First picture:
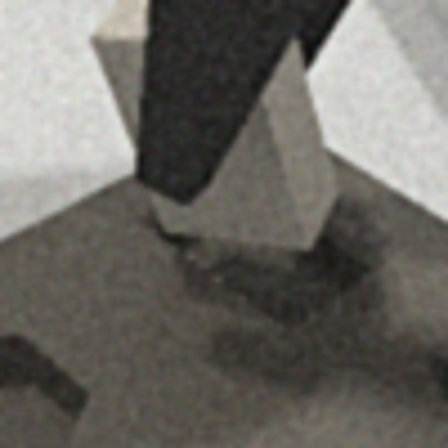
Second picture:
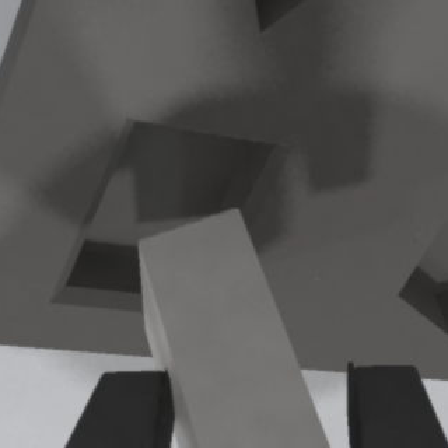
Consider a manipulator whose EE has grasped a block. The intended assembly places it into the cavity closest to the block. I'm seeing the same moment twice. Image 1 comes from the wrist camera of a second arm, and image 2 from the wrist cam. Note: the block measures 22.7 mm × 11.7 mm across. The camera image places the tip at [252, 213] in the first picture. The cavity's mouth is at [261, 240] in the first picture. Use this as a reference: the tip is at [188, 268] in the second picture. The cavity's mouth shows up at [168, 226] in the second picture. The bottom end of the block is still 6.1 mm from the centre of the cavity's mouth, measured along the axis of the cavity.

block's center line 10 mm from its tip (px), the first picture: [235, 163]
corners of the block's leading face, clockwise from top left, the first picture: [201, 179], [335, 195], [308, 250], [170, 231]
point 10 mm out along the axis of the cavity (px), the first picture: [264, 186]
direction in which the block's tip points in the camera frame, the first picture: [0.19, 0.78, 0.60]
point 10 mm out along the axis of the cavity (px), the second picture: [175, 293]
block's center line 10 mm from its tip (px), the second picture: [214, 347]
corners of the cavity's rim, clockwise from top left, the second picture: [135, 129], [277, 154], [196, 309], [64, 296]
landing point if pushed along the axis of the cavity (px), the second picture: [183, 229]
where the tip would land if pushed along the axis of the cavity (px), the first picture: [250, 246]
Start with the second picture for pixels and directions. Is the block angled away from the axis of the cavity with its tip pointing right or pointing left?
left
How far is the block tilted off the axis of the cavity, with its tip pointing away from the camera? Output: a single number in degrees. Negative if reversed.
-13
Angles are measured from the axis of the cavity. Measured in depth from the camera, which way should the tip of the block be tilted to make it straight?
Away from the camera
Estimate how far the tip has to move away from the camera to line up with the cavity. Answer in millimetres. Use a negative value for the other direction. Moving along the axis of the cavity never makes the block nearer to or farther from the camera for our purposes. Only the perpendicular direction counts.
-1
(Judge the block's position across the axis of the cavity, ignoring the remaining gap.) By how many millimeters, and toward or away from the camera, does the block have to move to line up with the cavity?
1 mm toward the camera.
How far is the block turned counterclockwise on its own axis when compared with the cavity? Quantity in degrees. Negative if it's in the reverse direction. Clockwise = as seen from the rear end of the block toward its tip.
22
